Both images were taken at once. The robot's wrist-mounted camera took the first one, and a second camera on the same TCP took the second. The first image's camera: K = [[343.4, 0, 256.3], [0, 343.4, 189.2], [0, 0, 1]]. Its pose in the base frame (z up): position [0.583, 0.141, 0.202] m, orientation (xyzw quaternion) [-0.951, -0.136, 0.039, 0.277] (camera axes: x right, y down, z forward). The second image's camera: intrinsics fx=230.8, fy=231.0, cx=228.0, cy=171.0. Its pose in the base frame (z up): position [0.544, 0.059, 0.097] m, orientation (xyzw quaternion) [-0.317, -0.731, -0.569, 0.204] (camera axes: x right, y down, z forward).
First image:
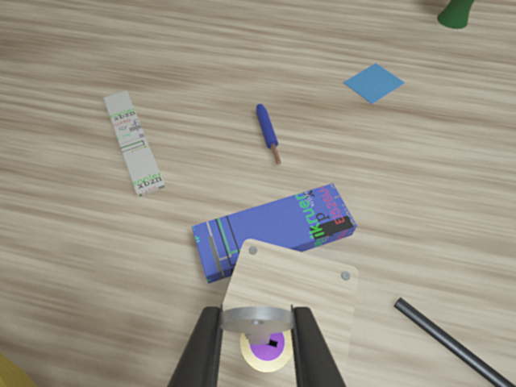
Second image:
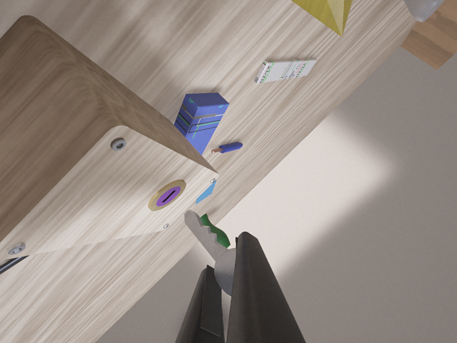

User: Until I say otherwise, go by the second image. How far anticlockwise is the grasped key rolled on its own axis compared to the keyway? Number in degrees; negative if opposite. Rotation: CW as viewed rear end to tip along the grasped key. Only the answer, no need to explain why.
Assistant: 16.2

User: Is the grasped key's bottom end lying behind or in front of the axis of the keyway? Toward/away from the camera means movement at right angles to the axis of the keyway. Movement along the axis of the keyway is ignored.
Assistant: In front

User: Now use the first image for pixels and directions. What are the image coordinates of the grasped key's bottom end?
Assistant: [256, 341]

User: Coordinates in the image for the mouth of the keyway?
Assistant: [267, 341]

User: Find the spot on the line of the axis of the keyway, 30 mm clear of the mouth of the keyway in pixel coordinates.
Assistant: [269, 326]

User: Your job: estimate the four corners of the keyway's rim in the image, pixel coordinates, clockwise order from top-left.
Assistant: [257, 335], [278, 341], [276, 348], [255, 341]

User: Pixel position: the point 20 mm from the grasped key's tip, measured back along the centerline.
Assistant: [256, 331]

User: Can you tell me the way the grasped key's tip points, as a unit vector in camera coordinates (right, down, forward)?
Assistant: [0.00, 0.54, 0.84]

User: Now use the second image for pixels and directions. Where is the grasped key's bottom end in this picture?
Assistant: [187, 211]

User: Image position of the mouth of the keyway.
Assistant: [168, 196]

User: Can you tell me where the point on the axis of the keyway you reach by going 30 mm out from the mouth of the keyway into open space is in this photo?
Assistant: [207, 244]

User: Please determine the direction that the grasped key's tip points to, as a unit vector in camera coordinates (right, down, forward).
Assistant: [-0.66, -0.70, 0.27]

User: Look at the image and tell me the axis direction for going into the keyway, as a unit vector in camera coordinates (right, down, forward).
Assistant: [-0.66, -0.70, 0.27]

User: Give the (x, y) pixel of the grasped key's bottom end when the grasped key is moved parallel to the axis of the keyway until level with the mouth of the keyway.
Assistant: [170, 191]

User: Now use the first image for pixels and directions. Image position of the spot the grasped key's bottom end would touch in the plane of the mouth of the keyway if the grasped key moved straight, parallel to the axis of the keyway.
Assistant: [256, 347]

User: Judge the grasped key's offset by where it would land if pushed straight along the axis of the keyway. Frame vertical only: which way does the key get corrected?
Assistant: Toward the top
